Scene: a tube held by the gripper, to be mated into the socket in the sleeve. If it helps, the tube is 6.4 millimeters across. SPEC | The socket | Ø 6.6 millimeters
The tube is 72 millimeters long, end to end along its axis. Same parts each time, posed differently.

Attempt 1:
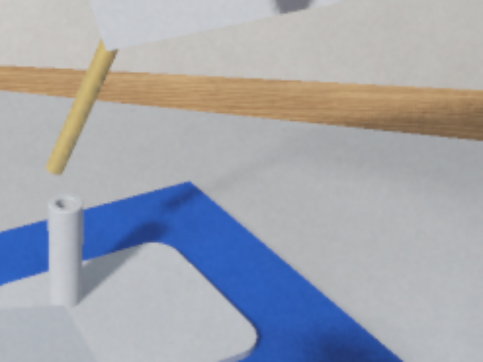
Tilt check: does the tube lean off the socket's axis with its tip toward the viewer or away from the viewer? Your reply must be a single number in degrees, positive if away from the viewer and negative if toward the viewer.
2
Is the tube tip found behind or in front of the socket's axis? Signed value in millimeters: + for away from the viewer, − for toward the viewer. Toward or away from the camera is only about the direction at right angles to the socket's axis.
1.6

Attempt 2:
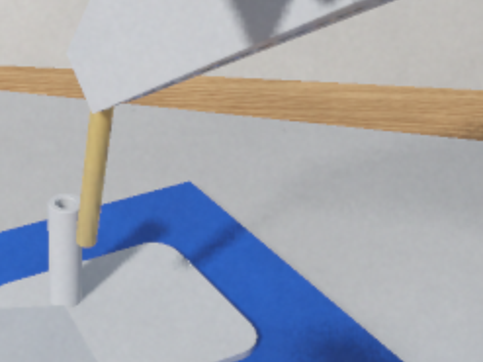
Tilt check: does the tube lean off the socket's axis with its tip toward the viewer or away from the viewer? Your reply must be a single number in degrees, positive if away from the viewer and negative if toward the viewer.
6
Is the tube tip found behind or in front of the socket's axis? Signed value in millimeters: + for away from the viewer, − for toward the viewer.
-31.7

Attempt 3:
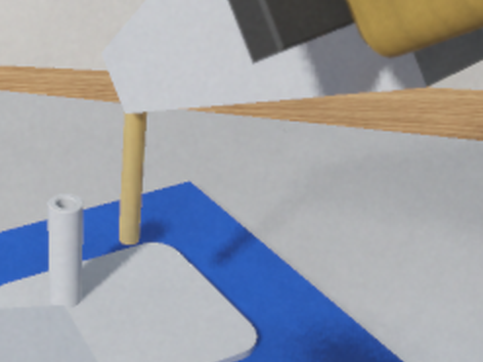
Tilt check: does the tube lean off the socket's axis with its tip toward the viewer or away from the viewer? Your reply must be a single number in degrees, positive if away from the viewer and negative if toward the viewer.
4
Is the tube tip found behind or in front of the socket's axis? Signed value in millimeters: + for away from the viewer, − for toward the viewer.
-25.1

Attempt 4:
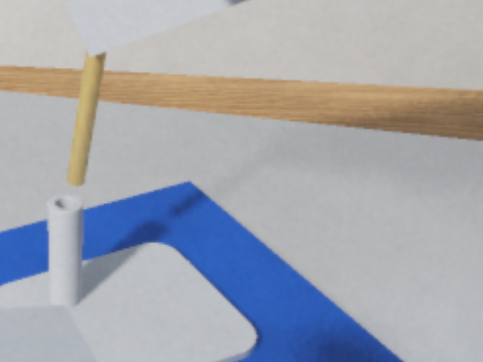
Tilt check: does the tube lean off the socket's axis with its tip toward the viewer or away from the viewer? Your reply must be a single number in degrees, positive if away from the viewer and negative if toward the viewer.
2
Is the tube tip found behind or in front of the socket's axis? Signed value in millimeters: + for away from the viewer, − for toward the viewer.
2.4

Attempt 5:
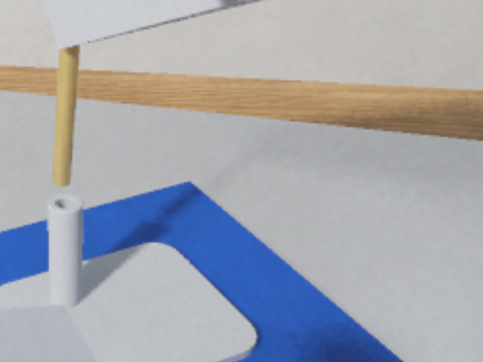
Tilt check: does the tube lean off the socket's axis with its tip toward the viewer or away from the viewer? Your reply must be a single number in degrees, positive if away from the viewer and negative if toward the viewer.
-2
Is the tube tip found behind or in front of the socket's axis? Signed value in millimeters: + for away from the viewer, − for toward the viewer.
-0.9

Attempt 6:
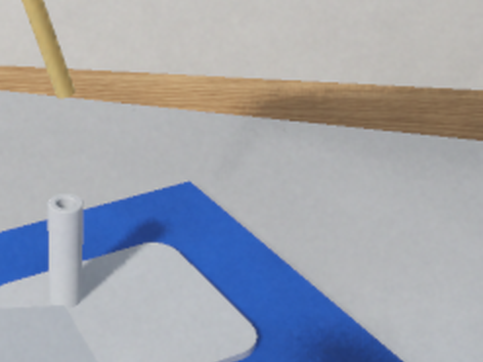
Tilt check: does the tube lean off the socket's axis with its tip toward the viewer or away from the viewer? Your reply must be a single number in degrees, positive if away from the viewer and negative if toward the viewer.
-1
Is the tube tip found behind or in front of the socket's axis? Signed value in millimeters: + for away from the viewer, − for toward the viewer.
3.5

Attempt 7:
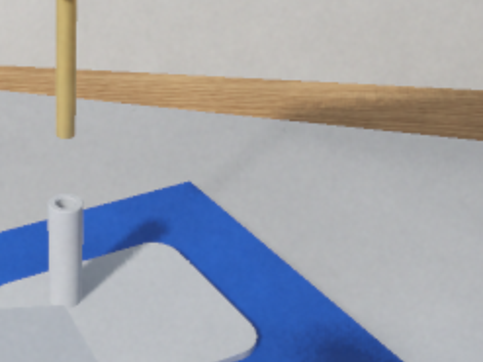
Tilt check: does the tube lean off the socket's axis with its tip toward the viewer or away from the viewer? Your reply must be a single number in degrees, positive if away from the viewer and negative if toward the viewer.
0
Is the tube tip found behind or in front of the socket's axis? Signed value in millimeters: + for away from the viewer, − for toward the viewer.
0.0

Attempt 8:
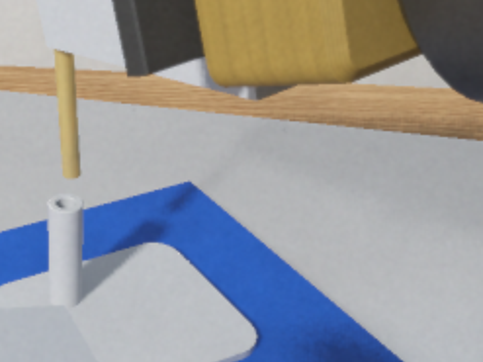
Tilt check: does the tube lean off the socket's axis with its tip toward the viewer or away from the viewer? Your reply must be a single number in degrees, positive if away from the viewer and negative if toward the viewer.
-4
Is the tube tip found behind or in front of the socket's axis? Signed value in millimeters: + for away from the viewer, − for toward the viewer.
5.0
